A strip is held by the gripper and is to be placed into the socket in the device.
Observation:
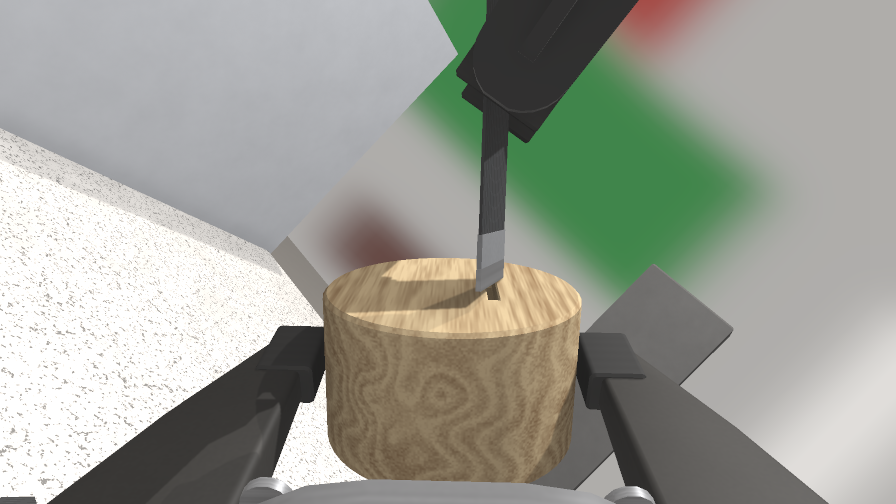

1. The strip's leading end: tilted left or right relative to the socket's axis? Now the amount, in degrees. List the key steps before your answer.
Leading end at (490, 283)
30 mm back along its center line: (496, 124)
If it were straight, that would be at (496, 123)
The difference has a component of 0.0 px left
At about 5.48 px/mm, that's 0.0 / 5.48 = 0.0 mm
Its rear end leans asin(0.0 / 30) = 0° that way
Final answer: 0 deg
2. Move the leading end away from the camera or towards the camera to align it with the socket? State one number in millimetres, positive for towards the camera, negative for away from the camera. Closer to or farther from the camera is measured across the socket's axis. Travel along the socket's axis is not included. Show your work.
Leading end at (490, 283), socket at (490, 283)
Gap along the axis ≈ 1.5 mm
Pushed straight in, it lands at (490, 291)
Its miss has a component of 7.5 px towards the camera
Scale that way ≈ 1.46 px/mm
Offset = 7.5 / 1.46 = 5.1 mm
Final answer: -5.1
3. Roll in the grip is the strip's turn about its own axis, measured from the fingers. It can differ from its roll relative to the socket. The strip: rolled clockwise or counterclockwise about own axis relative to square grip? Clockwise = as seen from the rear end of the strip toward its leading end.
Clockwise
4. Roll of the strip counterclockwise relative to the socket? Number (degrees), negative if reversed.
-17
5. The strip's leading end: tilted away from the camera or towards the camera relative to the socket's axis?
Towards
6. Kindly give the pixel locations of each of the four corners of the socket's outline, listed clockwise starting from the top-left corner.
(483, 270), (492, 270), (499, 299), (488, 299)
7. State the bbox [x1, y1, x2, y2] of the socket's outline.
[483, 270, 499, 299]
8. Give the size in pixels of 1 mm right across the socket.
5.0
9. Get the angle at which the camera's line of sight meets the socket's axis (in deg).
74 deg
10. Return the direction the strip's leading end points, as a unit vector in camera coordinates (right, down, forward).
[-0.03, 0.99, 0.11]
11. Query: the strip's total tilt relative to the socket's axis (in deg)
8 deg
